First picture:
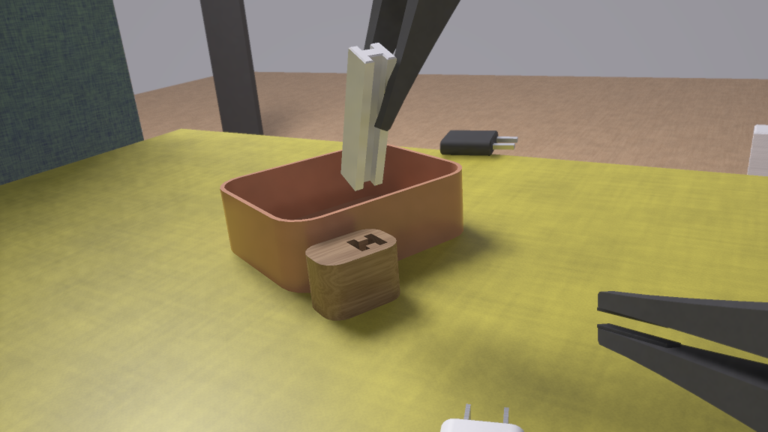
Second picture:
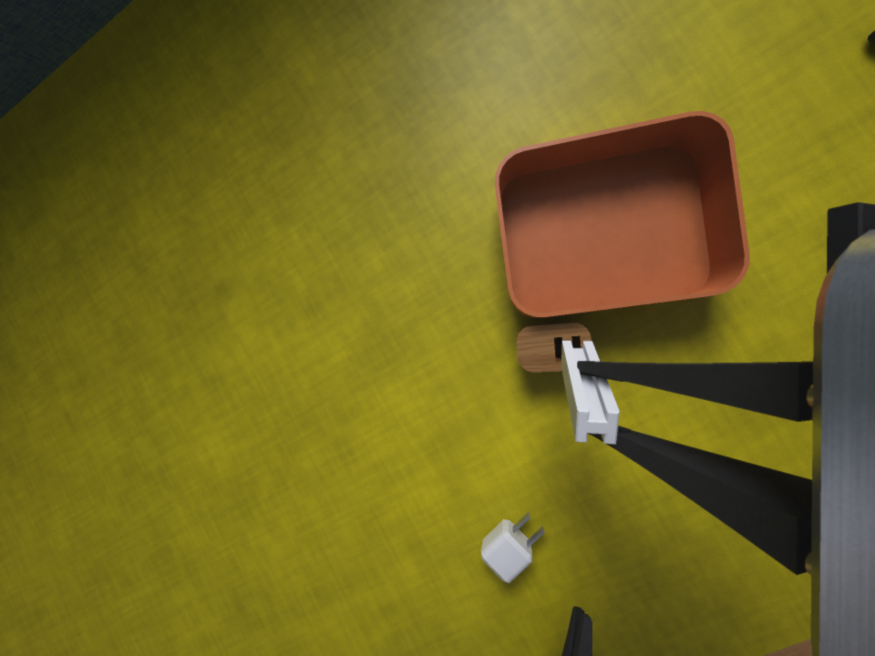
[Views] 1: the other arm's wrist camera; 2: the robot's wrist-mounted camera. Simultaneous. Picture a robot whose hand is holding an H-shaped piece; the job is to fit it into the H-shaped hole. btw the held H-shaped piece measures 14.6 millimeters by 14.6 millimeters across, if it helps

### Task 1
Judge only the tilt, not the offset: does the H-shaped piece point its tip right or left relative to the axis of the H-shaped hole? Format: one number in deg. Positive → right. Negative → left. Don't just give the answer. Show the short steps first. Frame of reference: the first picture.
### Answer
Tip at (361, 179)
50 mm back along its center line: (369, 85)
If it were straight, that would be at (351, 73)
The difference has a component of 16.3 px right
At about 2.3 px/mm, that's 16.3 / 2.3 = 7.1 mm
Its back end leans asin(7.1 / 50) = 8° that way, so its tip points left
Answer: -8
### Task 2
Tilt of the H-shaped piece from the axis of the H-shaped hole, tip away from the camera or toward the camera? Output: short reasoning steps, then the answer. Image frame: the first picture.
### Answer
If it were straight, the H-shaped piece would be seen about 72° from end-on
It's seen about 53° from end-on
Its back end leans 72 - 53 = 19° toward the camera, so its tip points away from the camera
Answer: Away
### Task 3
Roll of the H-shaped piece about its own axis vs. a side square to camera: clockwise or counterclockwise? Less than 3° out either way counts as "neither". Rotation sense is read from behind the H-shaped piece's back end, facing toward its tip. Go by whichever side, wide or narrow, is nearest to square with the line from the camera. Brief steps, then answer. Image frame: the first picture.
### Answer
Across its tip, its midline runs from (348, 182) to (373, 176)
Square to the camera, that would run from (347, 178) to (375, 180)
So it's rolled about 31° counterclockwise
Answer: Counterclockwise
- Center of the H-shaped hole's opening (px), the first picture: (366, 242)
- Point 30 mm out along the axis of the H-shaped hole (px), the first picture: (361, 185)
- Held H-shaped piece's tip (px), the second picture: (576, 353)
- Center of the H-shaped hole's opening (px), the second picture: (567, 349)
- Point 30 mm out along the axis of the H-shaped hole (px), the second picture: (575, 352)
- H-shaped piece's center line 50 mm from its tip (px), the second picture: (590, 405)
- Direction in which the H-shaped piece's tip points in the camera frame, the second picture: [0.20, -0.37, 0.91]
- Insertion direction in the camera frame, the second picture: [0.19, -0.01, 0.98]
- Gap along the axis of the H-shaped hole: 32.9 mm
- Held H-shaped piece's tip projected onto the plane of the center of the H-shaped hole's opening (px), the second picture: (568, 349)
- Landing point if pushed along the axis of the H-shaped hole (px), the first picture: (367, 242)
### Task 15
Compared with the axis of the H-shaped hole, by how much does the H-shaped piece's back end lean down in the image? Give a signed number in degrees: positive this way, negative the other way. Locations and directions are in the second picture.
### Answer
+21
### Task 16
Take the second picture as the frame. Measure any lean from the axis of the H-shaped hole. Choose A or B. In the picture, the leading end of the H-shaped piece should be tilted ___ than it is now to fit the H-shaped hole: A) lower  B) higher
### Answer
A
